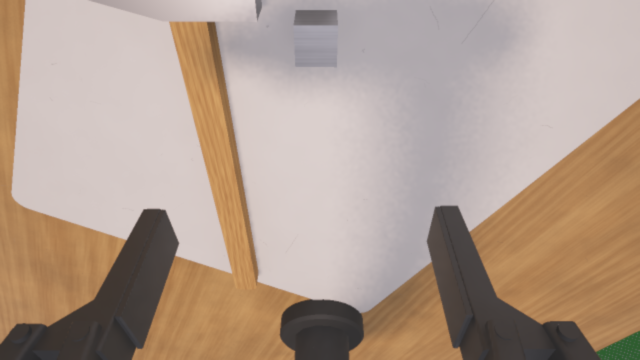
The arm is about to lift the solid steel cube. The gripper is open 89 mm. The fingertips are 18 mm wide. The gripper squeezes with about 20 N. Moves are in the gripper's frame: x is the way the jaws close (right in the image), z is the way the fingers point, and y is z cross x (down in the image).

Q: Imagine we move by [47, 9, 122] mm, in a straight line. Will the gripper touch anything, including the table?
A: No
